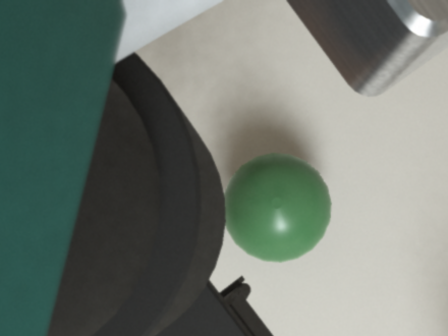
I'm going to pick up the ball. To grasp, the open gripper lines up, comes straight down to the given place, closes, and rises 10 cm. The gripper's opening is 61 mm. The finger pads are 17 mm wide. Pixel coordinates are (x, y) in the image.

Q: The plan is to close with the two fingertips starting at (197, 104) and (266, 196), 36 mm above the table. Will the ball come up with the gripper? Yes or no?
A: No
